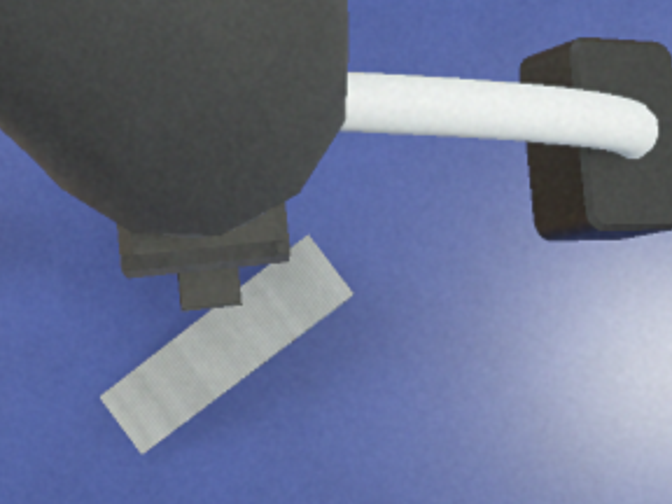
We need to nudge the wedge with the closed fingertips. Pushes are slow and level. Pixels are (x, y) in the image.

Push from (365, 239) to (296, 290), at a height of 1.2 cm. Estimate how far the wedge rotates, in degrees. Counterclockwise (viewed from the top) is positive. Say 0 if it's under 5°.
0

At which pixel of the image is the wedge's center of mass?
(252, 325)

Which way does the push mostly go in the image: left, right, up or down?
left
